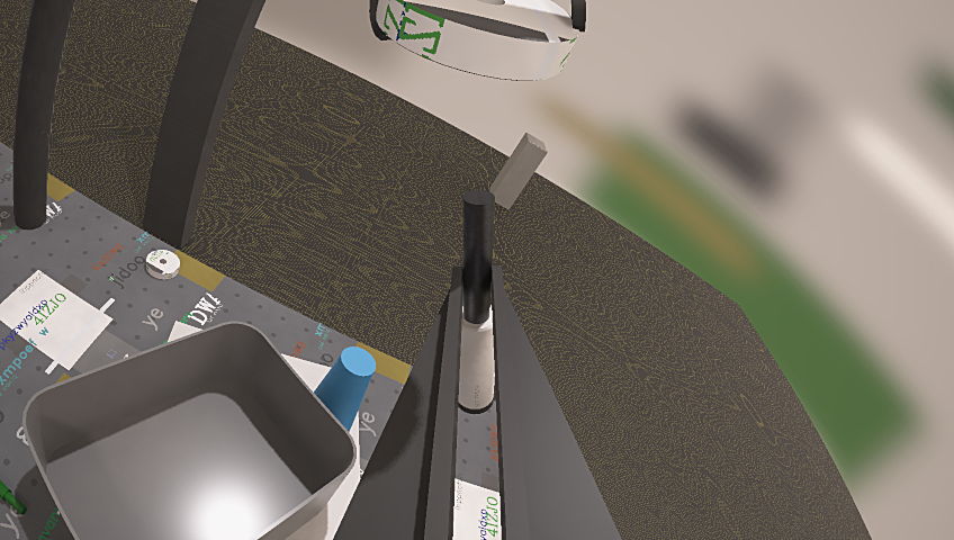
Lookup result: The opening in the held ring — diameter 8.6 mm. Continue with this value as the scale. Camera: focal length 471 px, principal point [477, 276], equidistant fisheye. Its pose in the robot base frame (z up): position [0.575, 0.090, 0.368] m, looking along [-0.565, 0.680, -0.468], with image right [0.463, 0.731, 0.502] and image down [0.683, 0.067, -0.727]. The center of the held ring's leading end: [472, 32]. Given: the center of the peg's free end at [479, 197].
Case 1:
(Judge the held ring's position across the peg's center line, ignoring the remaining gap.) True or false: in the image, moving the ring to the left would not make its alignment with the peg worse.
False
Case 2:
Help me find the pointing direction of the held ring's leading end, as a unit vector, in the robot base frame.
[-0.14, 0.35, -0.93]
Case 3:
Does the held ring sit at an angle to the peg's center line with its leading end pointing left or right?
left
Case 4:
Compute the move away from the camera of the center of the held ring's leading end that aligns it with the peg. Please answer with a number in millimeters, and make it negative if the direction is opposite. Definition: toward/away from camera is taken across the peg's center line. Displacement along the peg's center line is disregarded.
3.8
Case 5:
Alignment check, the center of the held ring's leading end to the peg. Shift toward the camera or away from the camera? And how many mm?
3.8 mm away
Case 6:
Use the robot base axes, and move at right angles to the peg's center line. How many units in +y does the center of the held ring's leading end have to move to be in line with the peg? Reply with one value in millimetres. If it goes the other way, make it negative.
3.4
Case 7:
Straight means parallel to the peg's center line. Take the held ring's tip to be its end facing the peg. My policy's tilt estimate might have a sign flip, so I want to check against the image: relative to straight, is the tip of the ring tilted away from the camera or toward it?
The tip is tilted away from the camera.
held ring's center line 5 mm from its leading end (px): [479, 10]
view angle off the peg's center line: 62 degrees
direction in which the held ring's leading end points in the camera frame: [-0.27, 0.60, 0.75]
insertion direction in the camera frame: [-0.02, 0.79, 0.61]
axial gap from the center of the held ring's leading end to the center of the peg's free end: 40.5 mm
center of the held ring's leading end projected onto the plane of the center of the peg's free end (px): [470, 204]
